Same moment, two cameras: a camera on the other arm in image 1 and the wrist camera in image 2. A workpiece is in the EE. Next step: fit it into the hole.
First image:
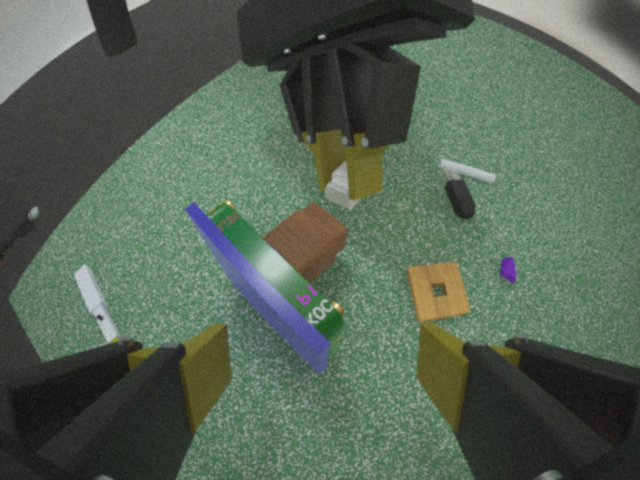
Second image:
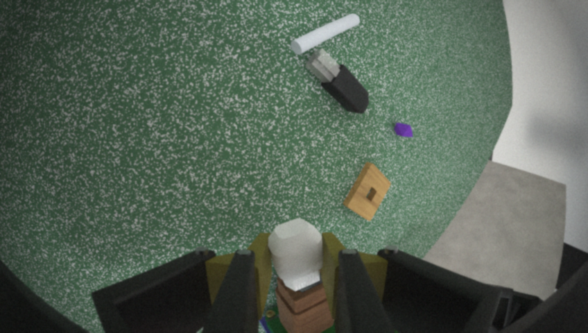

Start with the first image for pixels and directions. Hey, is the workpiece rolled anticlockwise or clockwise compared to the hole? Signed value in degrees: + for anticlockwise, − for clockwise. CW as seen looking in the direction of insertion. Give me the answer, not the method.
-8
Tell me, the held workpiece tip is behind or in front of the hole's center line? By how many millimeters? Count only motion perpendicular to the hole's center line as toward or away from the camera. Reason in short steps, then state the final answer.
The first image: tip at (336, 196), hole at (329, 224)
The second image: tip at (301, 277), hole at (305, 279)
Let g be the gap along the axis, d the offset away from the first image's camera, and s the offset downward in the first image
s ≈ -9.8 mm
In the first image it looks 13.9 mm out along the axis: 0.91 g - 0.41 d - 0.01 s = 13.9
In the second image it looks -1.9 mm across the axis (right is positive): -0.84 d + 0.55 s = -1.9
Solving: g = 13.3 mm, d = -4.2 mm
=> 4.2 mm in front
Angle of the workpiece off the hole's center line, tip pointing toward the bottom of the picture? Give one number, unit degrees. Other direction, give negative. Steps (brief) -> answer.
Tip at (336, 196)
10 mm back along its center line: (346, 186)
If it were straight, that would be at (348, 187)
The difference has a component of 1.8 px toward the top of the picture
At about 1.65 px/mm, that's 1.8 / 1.65 = 1.1 mm
Its tail end leans asin(1.1 / 10) = 6° that way, so its tip points toward the bottom of the picture
=> +6
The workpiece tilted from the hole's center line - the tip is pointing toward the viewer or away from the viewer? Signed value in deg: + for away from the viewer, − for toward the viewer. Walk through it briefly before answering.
Tip at (336, 196)
10 mm back along its center line: (346, 186)
If it were straight, that would be at (348, 187)
The difference has a component of 0.5 px away from the viewer
At about 0.85 px/mm, that's 0.5 / 0.85 = 0.6 mm
Its tail end leans asin(0.6 / 10) = 3° that way, so its tip points toward the viewer
=> -3
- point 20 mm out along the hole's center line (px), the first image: (352, 205)
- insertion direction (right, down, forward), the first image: [-0.70, 0.61, -0.36]
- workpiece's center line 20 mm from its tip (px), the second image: (295, 249)
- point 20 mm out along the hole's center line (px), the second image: (305, 253)
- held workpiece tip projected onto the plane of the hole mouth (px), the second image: (302, 293)
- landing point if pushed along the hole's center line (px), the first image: (321, 209)
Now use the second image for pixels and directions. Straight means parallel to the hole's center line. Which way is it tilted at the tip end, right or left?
right
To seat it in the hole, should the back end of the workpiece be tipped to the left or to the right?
right
